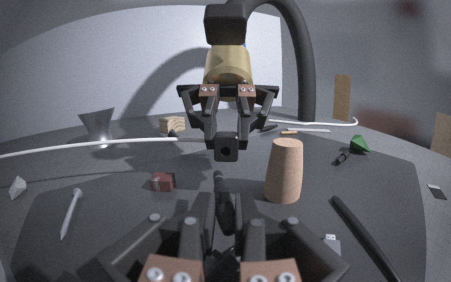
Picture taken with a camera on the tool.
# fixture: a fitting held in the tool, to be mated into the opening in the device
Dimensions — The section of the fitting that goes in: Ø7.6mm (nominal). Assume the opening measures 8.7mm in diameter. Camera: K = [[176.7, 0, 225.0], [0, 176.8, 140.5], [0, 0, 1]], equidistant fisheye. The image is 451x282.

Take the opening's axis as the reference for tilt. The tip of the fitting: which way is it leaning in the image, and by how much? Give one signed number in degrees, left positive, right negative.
8.6°
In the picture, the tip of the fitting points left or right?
left
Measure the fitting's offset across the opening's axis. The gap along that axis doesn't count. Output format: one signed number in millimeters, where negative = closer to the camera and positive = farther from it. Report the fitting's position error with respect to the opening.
13.8
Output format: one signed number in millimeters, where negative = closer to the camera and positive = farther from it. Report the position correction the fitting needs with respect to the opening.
-13.8
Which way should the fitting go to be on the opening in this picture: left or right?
right
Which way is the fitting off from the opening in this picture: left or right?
left
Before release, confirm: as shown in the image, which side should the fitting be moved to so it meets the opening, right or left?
Right
